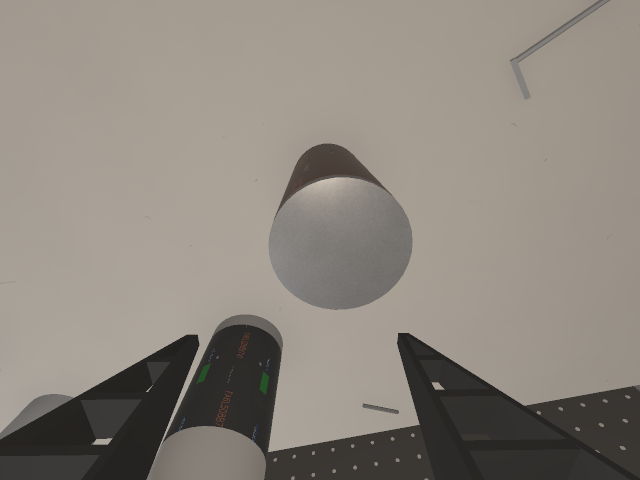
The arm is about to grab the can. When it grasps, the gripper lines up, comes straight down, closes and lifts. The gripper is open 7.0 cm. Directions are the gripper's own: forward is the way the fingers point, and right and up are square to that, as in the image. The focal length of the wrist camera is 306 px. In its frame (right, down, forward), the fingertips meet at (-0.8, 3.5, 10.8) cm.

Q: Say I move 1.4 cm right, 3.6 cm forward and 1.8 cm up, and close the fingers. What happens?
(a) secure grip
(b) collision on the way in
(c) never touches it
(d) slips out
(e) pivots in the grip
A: a

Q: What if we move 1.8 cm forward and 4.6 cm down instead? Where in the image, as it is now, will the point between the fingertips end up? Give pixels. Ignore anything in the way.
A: (302, 392)

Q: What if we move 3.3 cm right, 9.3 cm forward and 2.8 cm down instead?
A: (355, 278)

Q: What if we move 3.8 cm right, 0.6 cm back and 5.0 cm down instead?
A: (397, 450)

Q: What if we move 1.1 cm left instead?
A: (266, 339)
